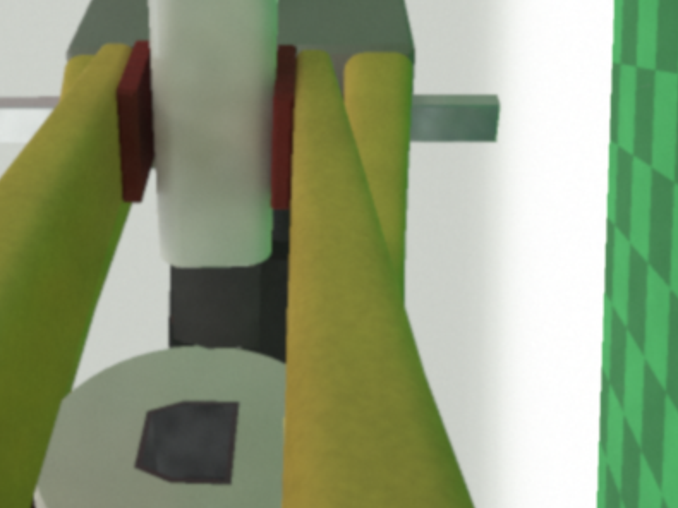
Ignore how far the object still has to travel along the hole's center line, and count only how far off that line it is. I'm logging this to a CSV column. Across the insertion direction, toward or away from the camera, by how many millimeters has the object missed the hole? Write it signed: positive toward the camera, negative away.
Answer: -1.5
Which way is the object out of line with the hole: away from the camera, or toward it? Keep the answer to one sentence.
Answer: It is out of line away from the camera.
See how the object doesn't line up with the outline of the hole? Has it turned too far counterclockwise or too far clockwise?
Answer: counterclockwise
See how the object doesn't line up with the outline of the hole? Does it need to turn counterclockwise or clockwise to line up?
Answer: clockwise
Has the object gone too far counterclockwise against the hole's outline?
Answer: Yes
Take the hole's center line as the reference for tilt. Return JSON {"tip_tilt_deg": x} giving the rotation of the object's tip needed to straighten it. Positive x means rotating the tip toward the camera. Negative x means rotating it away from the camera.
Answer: {"tip_tilt_deg": 5}
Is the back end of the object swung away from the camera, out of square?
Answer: No
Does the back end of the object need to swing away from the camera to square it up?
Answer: Yes
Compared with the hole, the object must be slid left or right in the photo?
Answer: Left
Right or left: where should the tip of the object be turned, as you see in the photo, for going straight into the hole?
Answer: right
